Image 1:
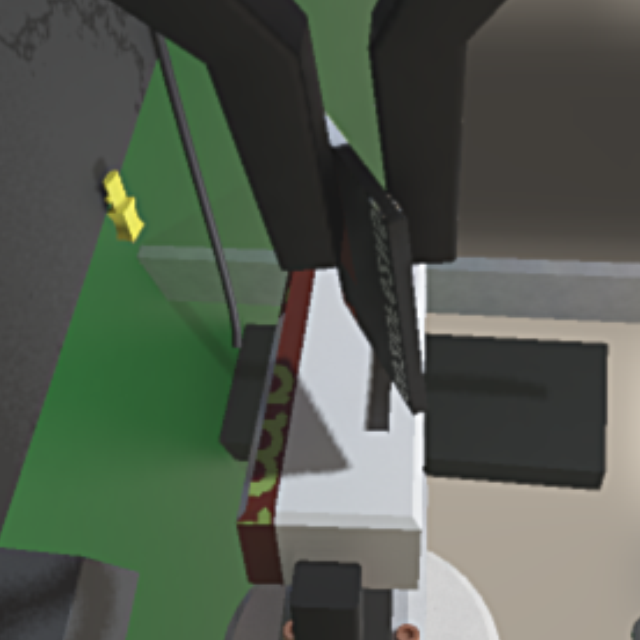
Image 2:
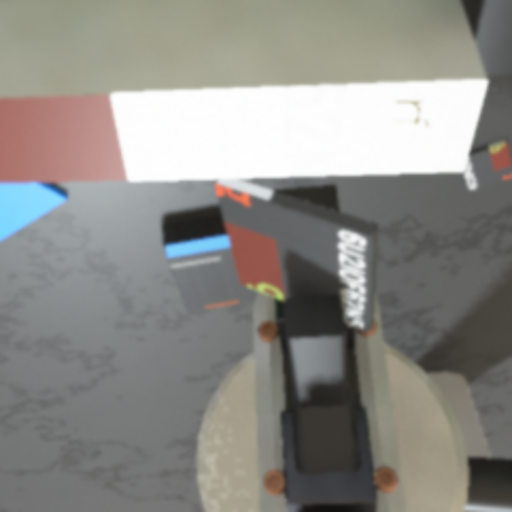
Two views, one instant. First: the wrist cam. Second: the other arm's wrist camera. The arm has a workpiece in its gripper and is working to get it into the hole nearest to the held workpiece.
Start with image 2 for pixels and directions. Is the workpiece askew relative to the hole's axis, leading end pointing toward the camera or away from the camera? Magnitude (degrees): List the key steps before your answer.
Leading end at [293, 202]
20 mm back along its center line: [301, 270]
If it were straight, that would be at [290, 281]
The difference has a component of 10.6 px away from the camera
At about 5.26 px/mm, that's 10.6 / 5.26 = 2.0 mm
Its tail end leans asin(2.0 / 20) = 6° that way, so its leading end points toward the camera
Answer: 6° toward

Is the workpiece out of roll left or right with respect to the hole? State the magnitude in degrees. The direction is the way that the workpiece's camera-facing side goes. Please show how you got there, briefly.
Across its leading end, its midline runs from [217, 178] to [375, 229]
Matched to the hole, that would run from [209, 209] to [380, 195]
So it's rolled about 26° left
Answer: 26° left

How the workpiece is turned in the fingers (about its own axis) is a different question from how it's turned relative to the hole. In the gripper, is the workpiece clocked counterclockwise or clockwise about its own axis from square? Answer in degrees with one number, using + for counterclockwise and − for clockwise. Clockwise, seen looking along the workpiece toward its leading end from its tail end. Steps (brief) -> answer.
Across its leading end, its midline runs from [217, 178] to [375, 229]
Square in the fingers, that would run from [209, 209] to [380, 195]
So it's rolled about 26° counterclockwise
Answer: 26

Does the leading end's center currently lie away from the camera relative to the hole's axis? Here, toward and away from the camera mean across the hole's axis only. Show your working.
Image 2: leading end at [293, 202], hole at [228, 144]
Image 1: leading end at [382, 353], hole at [380, 368]
Let g be the gap along the axis, d the offset away from image 2's camera, and s the offset to the right in image 2
s ≈ 8.6 mm
In image 2 it looks 8.7 mm out along the axis: 0.69 g - 0.73 d + 0.05 s = 8.7
In image 1 it looks 0.4 mm across the axis (right is positive): -1.0 d - 0.03 s = 0.4
Solving: g = 11.3 mm, d = -0.7 mm
Answer: no

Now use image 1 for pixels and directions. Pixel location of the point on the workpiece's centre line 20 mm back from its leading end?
[365, 243]

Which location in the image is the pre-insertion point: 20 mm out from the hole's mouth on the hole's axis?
[379, 265]

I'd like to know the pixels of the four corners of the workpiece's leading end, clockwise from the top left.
[343, 302], [356, 297], [428, 411], [413, 417]

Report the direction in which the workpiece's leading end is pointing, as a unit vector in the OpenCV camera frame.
[0.10, 0.66, 0.74]

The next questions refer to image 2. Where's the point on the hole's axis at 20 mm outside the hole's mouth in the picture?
[234, 235]

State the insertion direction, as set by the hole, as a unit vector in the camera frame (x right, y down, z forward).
[-0.07, -0.67, -0.74]

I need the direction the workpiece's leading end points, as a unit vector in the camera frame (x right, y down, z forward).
[-0.16, -0.59, -0.79]

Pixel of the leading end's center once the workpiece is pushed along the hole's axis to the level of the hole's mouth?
[295, 147]

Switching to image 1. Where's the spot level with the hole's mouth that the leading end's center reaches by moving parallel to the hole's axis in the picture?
[383, 410]

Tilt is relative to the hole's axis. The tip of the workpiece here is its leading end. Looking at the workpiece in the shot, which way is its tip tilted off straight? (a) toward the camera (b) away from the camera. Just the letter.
b

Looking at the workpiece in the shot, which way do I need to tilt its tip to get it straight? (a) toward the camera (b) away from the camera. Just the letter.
a
